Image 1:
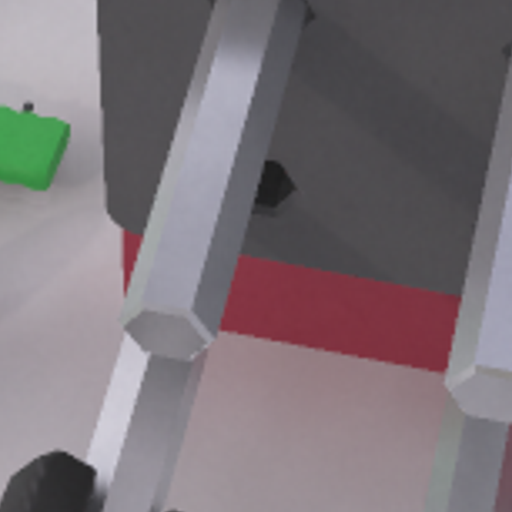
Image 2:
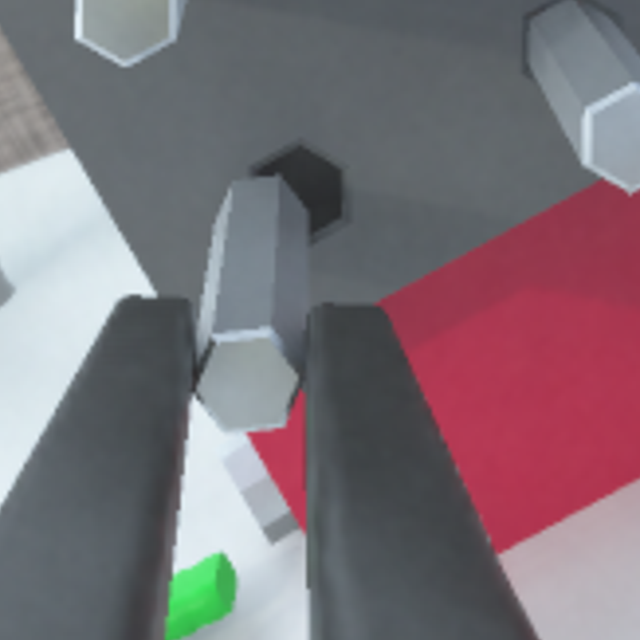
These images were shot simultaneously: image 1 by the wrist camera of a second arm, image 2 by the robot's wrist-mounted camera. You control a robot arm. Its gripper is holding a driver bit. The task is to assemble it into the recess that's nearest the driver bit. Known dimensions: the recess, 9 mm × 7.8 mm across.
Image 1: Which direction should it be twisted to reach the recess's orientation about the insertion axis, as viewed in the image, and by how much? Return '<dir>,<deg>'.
counterclockwise,22
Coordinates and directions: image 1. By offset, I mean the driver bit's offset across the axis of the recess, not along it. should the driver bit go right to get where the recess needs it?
yes
